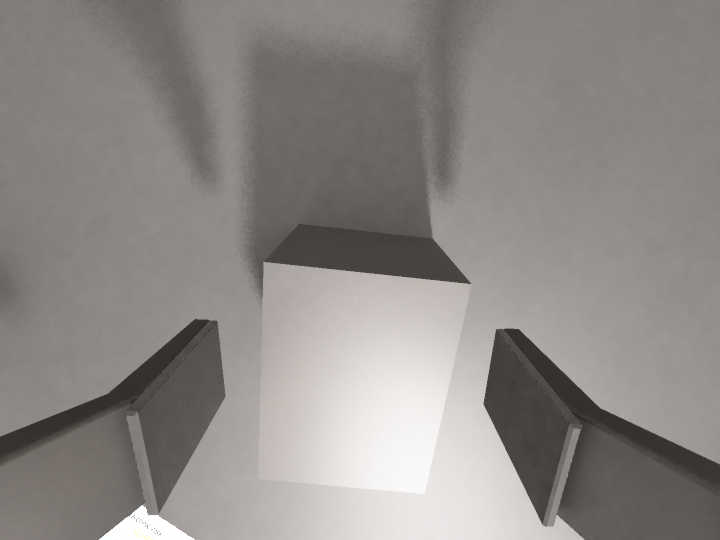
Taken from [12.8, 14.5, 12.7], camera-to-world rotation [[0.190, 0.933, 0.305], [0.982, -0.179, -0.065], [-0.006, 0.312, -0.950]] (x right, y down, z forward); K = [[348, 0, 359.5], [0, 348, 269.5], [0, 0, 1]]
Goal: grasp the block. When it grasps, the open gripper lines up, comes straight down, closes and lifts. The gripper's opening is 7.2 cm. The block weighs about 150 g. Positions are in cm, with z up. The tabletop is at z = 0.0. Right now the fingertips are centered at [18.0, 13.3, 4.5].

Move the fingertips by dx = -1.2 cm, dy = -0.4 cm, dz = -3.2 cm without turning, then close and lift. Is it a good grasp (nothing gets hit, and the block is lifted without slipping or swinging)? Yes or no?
Yes

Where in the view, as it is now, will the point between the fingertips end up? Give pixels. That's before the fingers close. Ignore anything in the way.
[340, 284]
